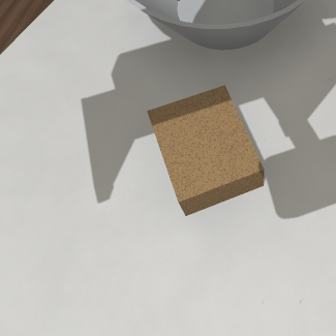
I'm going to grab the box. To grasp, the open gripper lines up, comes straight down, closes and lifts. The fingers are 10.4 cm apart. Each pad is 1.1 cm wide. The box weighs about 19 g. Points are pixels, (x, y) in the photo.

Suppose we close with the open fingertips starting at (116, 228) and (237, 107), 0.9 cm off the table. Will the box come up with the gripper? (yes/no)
yes
